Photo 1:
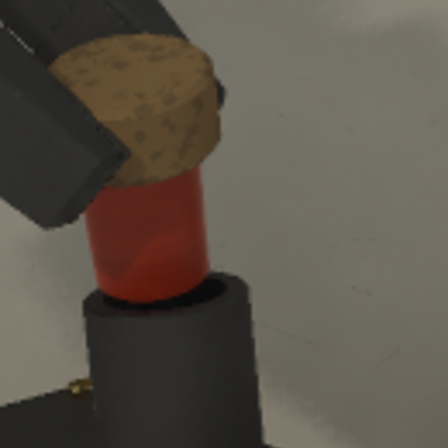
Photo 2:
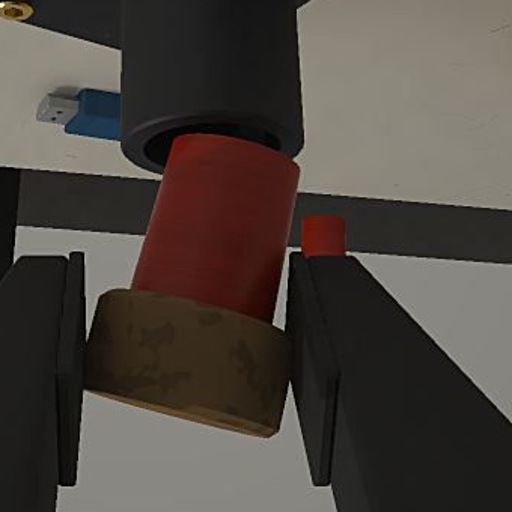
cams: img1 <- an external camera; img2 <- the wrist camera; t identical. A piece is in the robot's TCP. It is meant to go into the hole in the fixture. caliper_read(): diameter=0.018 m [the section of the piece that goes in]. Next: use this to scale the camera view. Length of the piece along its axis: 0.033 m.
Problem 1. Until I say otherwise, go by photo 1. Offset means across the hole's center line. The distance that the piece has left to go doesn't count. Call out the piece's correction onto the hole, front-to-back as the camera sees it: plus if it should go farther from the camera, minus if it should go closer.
-4 mm
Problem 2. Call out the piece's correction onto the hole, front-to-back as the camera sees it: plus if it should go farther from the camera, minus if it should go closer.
-4 mm
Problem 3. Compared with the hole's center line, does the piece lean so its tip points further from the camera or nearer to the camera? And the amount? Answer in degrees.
15 degrees further
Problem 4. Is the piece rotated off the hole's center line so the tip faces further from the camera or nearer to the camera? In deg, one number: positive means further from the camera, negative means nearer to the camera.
15
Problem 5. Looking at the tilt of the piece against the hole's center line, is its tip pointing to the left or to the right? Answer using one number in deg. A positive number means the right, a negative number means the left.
2
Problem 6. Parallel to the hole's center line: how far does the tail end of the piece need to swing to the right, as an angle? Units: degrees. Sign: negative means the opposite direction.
2
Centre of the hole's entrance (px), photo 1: (165,292)
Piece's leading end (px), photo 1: (152,271)
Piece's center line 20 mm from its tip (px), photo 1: (136,152)
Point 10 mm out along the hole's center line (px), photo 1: (158,226)
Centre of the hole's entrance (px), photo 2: (212,149)
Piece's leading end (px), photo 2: (236,157)
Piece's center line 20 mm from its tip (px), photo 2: (200,307)
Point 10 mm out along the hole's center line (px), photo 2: (214,221)
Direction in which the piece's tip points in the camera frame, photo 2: [0.25, -0.93, 0.26]
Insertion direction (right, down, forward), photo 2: [0.00, -0.93, 0.37]
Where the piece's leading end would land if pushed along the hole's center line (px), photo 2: (235,140)
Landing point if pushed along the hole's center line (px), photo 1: (154,286)
